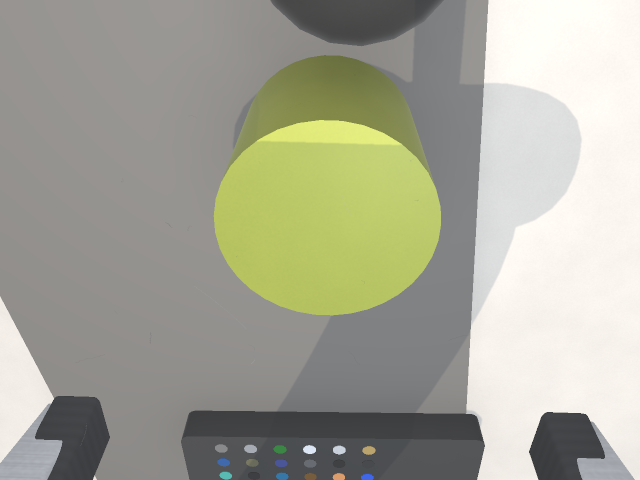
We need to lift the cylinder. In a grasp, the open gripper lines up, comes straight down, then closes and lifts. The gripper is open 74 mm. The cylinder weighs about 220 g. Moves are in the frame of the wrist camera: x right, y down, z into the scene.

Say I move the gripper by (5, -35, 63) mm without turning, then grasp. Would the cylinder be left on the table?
Yes

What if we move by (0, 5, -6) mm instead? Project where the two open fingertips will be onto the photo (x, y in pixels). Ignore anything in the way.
(92, 458) and (548, 473)

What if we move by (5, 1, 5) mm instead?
(143, 416) and (552, 430)

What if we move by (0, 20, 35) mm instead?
(163, 455) and (476, 466)

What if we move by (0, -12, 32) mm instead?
(159, 321) and (480, 331)

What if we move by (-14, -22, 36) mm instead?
(106, 278) and (416, 288)
